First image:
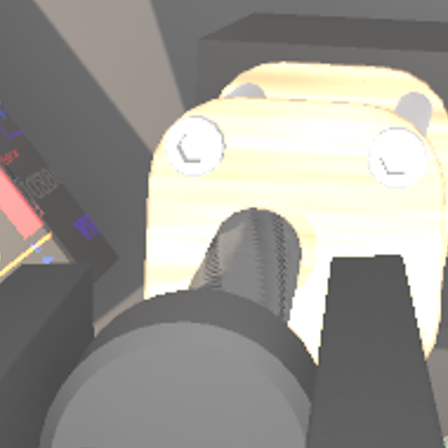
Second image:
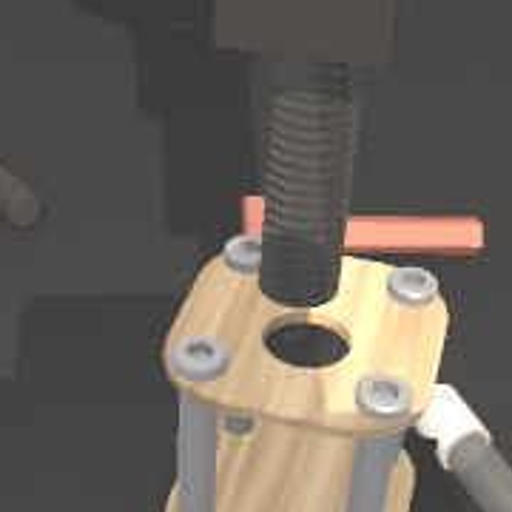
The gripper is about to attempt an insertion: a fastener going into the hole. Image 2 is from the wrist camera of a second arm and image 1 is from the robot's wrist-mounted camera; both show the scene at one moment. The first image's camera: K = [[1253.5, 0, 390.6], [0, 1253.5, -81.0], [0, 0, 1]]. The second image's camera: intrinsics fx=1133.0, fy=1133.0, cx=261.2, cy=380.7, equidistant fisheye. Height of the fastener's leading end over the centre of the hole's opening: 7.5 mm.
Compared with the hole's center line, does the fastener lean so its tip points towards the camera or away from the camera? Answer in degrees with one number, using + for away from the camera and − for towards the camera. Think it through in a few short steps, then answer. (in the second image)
Tip at (298, 288)
20 mm back along its center line: (313, 136)
If it were straight, that would be at (311, 143)
The difference has a component of 7.7 px away from the camera
At about 4.34 px/mm, that's 7.7 / 4.34 = 1.8 mm
Its rear end leans asin(1.8 / 20) = 5° that way, so its tip points towards the camera
Final answer: -5

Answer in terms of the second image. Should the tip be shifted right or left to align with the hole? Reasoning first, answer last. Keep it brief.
Tip at (298, 288), hole at (307, 339)
Gap along the axis ≈ 7.5 mm
Pushed straight in, it lands at (293, 336)
Its miss has a component of 13.6 px left
Scale that way ≈ 8.03 px/mm
Offset = 13.6 / 8.03 = 1.7 mm
Final answer: right
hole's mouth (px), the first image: (268, 248)
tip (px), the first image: (256, 252)
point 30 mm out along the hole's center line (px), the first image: (209, 342)
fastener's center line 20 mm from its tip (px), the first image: (235, 312)
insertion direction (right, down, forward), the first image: [0.08, -0.02, 1.00]
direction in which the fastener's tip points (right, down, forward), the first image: [-0.01, -0.01, 1.00]
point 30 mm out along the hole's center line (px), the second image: (328, 126)
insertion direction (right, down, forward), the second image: [-0.06, 0.75, 0.66]
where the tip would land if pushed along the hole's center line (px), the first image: (269, 233)
